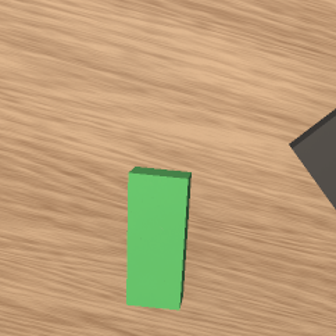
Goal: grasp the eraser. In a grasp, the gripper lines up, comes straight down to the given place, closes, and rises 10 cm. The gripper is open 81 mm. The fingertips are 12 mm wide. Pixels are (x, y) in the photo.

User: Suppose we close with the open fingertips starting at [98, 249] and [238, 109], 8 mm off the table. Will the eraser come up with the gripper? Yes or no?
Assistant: No
